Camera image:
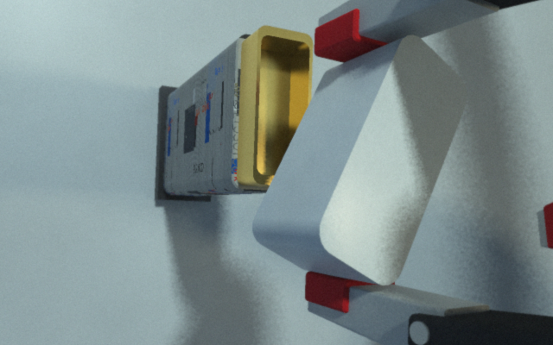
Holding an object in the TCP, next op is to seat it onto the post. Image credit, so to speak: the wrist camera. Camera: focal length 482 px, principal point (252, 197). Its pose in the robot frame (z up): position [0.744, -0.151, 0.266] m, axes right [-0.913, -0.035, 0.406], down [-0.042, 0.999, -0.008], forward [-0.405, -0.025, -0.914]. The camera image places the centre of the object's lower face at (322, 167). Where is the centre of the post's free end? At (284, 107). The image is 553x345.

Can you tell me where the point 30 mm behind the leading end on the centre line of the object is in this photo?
(400, 156)
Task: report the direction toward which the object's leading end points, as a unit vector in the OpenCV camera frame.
[-0.47, 0.02, 0.88]
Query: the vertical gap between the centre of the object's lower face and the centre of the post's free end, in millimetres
25 mm
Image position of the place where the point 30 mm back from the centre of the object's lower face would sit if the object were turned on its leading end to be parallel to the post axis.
(393, 158)
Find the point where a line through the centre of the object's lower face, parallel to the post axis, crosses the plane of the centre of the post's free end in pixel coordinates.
(282, 172)
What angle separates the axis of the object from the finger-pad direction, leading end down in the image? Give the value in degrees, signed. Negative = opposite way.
2
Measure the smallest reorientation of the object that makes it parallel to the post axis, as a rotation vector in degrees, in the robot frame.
[-1, 4, 0]
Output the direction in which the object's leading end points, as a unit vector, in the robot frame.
[0.07, 0.02, -1.00]
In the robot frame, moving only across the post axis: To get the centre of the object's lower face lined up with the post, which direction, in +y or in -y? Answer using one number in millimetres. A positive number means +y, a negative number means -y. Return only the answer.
-22
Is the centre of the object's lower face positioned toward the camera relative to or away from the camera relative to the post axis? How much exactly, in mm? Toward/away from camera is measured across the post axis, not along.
toward, 6 mm
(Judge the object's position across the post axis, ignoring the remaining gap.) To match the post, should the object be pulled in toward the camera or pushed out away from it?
Pushed out
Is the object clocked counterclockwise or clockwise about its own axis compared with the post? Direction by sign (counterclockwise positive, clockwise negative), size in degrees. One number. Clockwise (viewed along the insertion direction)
-27
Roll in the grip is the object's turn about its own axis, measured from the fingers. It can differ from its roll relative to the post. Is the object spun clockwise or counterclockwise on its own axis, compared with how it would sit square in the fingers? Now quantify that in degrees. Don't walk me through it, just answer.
clockwise, 27 degrees
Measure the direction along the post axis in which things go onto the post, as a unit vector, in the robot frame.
[0.00, 0.00, -1.00]
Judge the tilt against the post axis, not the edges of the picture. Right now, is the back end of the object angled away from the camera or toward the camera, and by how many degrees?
Away from the camera, 4 degrees
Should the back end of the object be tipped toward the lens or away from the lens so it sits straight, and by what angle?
Toward the lens, 4°
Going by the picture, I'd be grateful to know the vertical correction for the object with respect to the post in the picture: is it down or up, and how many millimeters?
Up, 21 mm
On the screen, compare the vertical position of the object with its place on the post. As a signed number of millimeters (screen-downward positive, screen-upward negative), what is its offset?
+21 mm
